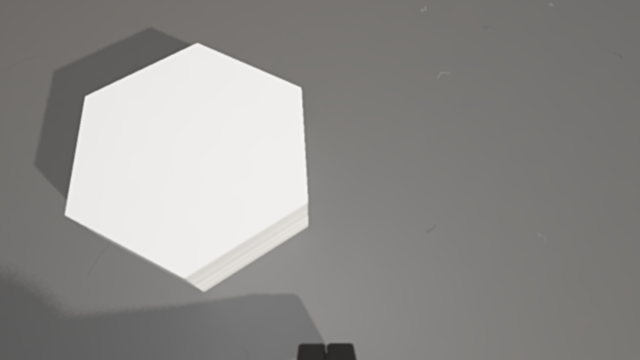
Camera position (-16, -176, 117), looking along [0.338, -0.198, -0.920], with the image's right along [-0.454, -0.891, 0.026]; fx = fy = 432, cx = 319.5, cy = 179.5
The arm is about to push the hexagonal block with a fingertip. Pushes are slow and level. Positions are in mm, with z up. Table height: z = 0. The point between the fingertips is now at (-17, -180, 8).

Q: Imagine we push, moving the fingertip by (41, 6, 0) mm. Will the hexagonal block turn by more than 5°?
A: No
